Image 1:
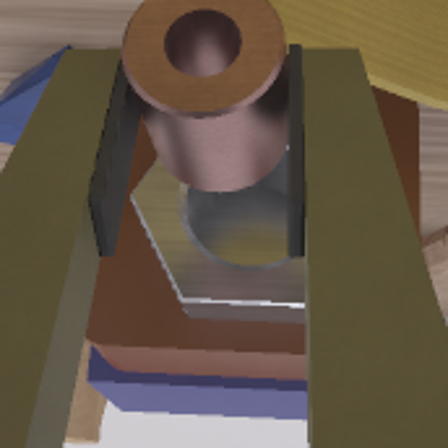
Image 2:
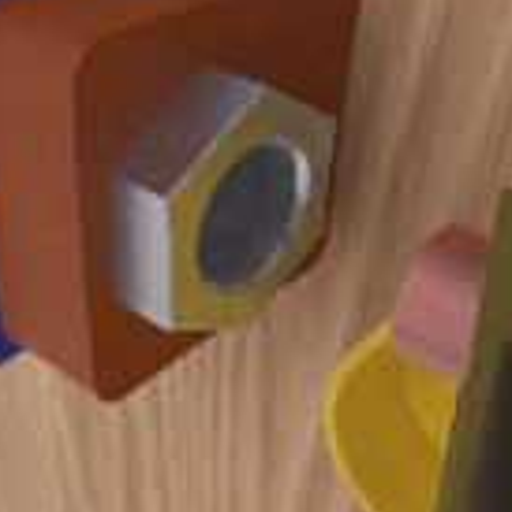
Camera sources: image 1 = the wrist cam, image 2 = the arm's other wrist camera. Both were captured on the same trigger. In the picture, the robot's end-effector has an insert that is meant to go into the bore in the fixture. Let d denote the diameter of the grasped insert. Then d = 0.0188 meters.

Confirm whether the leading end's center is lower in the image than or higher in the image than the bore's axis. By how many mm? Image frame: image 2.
1.4 mm higher
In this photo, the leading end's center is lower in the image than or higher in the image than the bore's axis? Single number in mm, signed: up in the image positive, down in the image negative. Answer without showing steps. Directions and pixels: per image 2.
1.4
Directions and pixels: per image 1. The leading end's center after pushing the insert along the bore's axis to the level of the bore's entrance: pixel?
[232, 209]
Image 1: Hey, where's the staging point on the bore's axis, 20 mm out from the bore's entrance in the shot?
[248, 151]
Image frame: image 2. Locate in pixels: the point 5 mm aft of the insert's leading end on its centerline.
[464, 305]
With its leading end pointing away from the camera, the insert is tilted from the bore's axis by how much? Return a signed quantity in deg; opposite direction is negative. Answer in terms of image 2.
1.2
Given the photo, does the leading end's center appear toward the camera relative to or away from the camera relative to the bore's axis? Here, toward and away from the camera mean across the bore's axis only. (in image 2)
toward
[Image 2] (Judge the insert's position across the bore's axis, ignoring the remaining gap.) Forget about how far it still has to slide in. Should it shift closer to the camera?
No
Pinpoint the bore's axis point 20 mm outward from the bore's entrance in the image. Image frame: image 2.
[364, 270]
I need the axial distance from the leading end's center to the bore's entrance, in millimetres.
31.6
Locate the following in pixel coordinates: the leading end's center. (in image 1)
[221, 128]
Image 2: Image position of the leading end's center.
[431, 290]
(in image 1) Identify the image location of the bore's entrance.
[252, 199]
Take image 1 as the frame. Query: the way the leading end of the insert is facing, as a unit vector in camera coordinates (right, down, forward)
[0.06, 0.38, 0.92]
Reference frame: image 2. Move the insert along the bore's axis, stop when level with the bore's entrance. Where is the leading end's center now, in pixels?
[248, 204]
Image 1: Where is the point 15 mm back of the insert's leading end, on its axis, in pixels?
[209, 75]
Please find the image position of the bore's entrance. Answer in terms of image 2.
[255, 218]
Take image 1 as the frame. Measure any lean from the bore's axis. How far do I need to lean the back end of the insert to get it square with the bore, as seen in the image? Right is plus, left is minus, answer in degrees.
1.8°
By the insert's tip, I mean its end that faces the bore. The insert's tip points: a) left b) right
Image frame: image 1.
b
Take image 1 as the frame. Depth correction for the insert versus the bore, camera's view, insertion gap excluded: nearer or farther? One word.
farther
